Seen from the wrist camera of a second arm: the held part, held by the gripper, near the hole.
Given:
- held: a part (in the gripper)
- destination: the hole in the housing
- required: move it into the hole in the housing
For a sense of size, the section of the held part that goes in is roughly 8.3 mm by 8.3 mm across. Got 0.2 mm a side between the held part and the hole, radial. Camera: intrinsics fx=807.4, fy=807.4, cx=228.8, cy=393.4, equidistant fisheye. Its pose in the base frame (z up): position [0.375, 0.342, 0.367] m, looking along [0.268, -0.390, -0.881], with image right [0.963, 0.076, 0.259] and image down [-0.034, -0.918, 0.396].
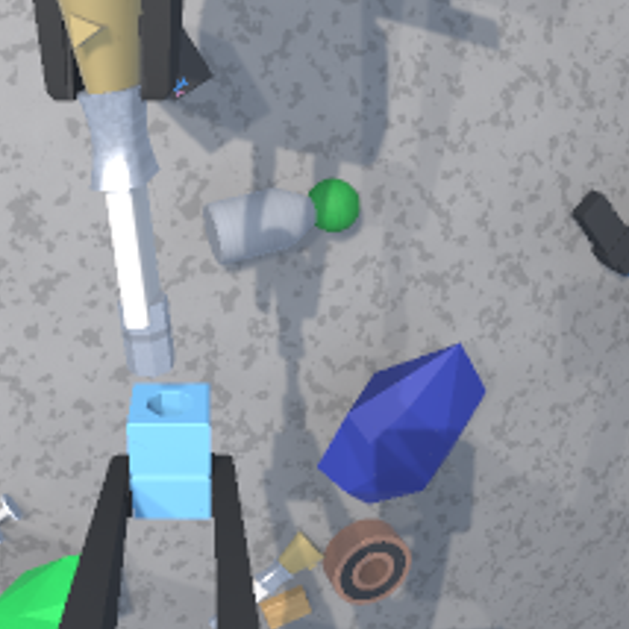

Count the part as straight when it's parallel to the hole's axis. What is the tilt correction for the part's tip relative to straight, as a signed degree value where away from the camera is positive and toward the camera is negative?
+1.6°

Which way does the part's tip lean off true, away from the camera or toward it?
Toward

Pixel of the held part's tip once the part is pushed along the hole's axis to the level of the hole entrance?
(154, 413)

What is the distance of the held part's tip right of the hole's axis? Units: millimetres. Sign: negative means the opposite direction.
-3.1

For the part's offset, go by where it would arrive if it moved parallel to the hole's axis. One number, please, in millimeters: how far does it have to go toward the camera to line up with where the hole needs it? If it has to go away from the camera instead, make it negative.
-3.6 mm

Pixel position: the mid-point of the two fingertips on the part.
(112, 97)

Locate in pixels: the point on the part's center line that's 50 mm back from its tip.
(115, 95)

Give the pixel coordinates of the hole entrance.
(169, 402)

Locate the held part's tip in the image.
(152, 366)

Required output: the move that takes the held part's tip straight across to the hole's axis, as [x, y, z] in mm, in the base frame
[3.6, 0.7, -3.0]

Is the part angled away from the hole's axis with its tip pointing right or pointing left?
Right

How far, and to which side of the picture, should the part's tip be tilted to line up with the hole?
5.1° to the left

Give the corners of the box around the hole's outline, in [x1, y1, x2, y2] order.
[147, 391, 192, 414]

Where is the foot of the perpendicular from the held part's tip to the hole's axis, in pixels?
(168, 356)

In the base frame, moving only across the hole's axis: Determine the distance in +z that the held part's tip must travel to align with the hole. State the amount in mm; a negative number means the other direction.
-3.0

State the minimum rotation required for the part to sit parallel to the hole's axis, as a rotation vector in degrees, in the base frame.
[2, 1, -5]

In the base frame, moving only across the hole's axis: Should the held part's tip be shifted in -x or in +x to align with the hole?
+x

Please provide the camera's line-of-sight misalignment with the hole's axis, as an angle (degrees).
58.4°
